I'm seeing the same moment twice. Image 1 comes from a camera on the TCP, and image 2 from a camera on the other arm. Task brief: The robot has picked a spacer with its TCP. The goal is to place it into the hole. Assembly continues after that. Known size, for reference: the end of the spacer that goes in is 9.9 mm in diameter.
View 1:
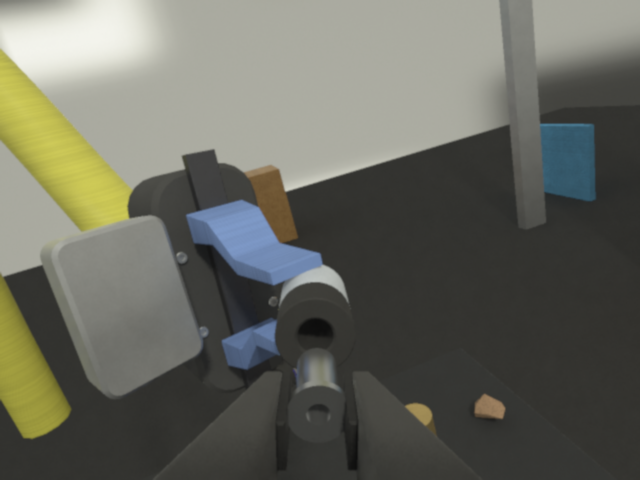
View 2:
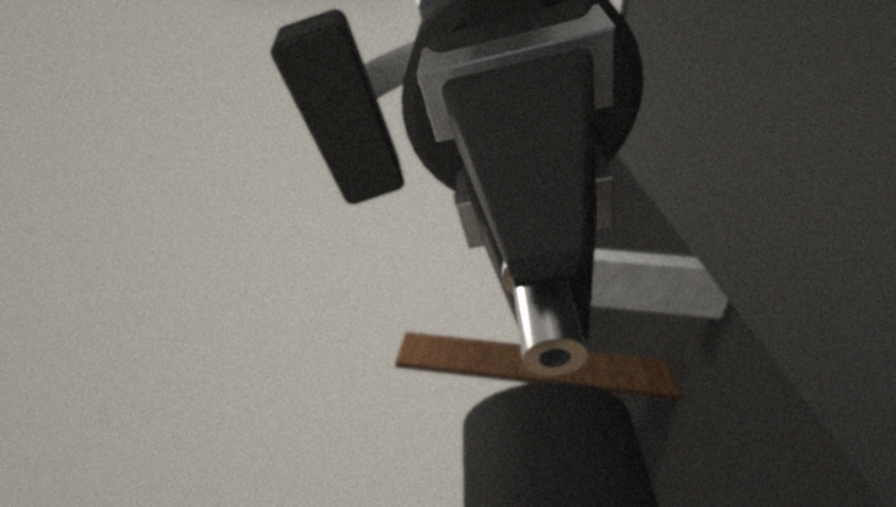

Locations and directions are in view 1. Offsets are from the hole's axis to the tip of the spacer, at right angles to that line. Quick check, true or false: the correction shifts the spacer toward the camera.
True
